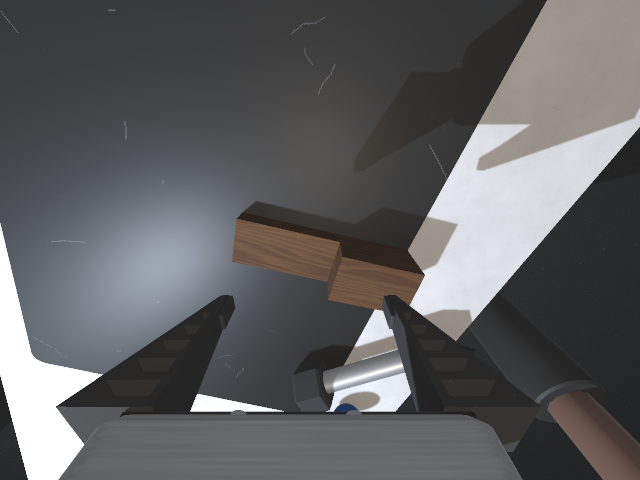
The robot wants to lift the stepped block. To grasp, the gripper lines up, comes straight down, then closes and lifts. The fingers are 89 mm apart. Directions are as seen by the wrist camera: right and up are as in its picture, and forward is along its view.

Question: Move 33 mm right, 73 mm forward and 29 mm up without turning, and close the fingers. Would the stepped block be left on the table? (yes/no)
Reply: yes
